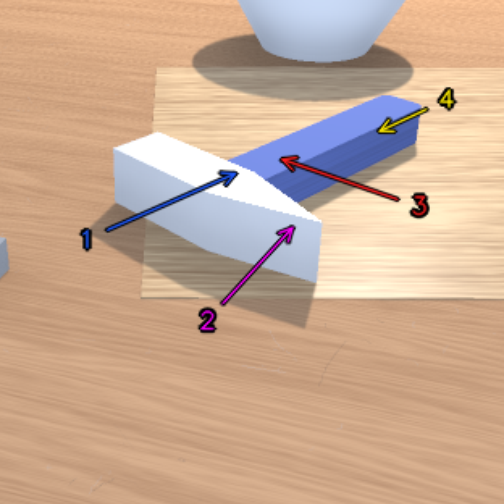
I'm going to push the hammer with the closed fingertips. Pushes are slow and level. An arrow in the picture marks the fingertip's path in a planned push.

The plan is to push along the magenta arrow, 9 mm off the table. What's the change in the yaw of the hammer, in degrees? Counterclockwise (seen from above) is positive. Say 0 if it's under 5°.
28
